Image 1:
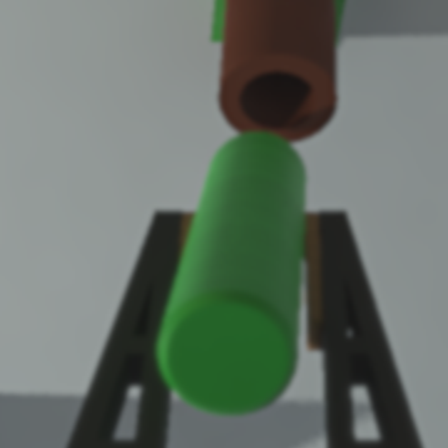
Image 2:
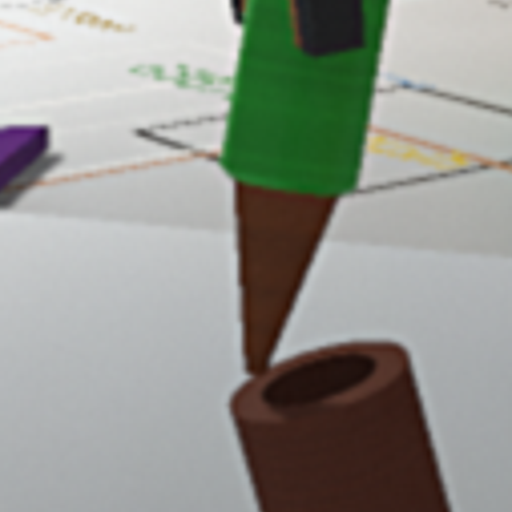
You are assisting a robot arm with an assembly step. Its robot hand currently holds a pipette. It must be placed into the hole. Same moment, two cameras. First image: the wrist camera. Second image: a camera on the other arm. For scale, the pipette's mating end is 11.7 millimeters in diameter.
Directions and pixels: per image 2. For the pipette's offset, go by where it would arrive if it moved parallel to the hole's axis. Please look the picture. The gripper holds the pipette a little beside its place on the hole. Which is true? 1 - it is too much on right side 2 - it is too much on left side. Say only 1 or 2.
2
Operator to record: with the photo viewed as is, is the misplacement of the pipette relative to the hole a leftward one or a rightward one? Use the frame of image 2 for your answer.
Leftward
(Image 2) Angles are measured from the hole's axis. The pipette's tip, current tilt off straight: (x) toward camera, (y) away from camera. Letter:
x
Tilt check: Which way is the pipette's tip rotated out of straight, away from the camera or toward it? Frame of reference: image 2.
The tip is rotated 8° toward the camera.
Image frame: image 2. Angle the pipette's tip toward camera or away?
away
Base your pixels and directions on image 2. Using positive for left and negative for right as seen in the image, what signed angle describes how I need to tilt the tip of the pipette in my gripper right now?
-25°
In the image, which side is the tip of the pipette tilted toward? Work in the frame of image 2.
Left
